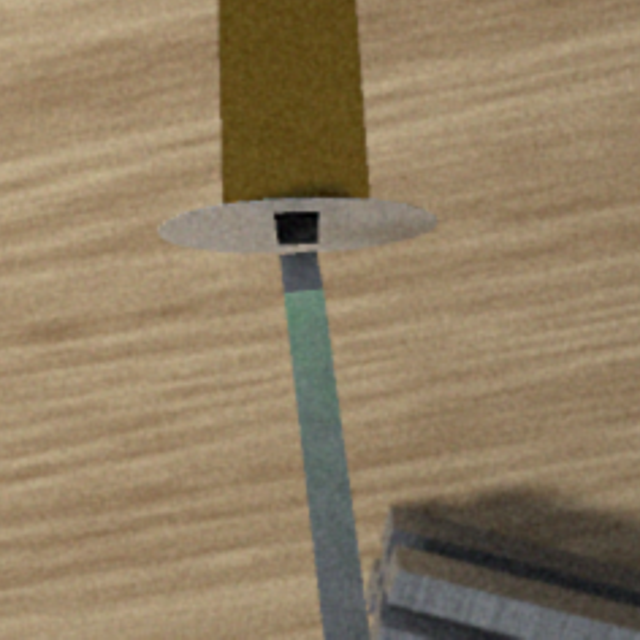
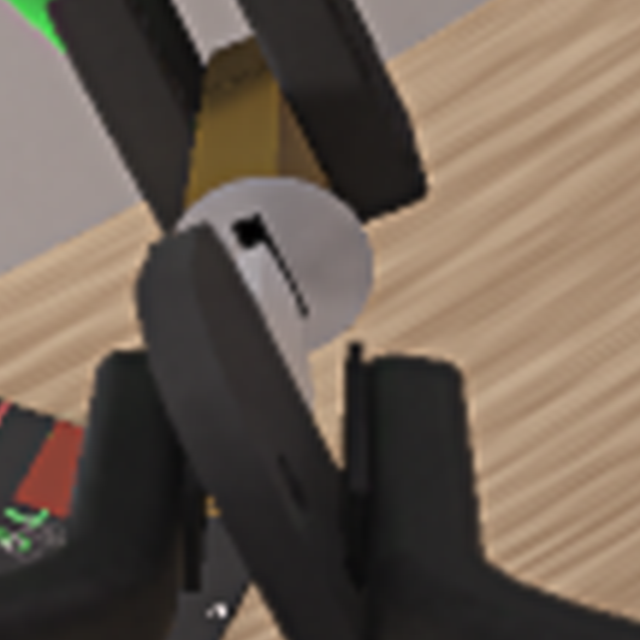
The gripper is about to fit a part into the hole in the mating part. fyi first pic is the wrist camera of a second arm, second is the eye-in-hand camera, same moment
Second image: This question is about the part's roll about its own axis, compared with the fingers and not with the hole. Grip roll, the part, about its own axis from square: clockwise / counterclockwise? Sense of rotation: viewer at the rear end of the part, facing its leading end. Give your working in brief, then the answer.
Across its leading end, its midline runs from (264, 297) to (289, 287)
Square in the fingers, that would run from (263, 292) to (290, 292)
So it's rolled about 26° counterclockwise
Answer: Counterclockwise

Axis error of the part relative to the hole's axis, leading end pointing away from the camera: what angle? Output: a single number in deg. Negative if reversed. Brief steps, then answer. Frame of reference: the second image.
Leading end at (277, 292)
30 mm back along its center line: (270, 414)
If it were straight, that would be at (271, 504)
The difference has a component of 85.0 px toward the camera
At about 15.1 px/mm, that's 85.0 / 15.1 = 5.6 mm
Its rear end leans asin(5.6 / 30) = 11° that way, so its leading end points away from the camera
Answer: 11

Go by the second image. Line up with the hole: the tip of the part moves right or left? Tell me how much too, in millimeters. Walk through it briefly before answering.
Leading end at (277, 292), hole at (270, 269)
Gap along the axis ≈ 1.5 mm
Pushed straight in, it lands at (277, 284)
Its miss has a component of 7.7 px right
Scale that way ≈ 14.39 px/mm
Offset = 7.7 / 14.39 = 0.5 mm
Answer: Left, 0.5 mm

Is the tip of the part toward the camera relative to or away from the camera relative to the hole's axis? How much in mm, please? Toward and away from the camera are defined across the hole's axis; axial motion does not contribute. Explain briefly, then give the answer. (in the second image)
The second image: leading end at (277, 292), hole at (270, 269)
The first image: leading end at (298, 261), hole at (297, 228)
Let g be the gap along the axis, d the offset away from the second image's camera, and s the offset to the right in the second image
s ≈ 0.5 mm
In the second image it looks 1.6 mm out along the axis: 0.4 g + 0.92 d = 1.6
In the first image it looks 1.7 mm out along the axis: 0.98 g + 0.17 d + 0.08 s = 1.7
Solving: g = 1.5 mm, d = 1.1 mm
Answer: Away, 1.1 mm
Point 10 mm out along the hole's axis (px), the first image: (307, 434)
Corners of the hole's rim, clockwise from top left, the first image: (273, 211), (319, 209), (318, 243), (277, 244)
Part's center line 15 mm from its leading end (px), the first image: (338, 578)
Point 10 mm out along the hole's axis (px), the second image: (267, 328)
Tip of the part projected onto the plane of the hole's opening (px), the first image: (297, 233)
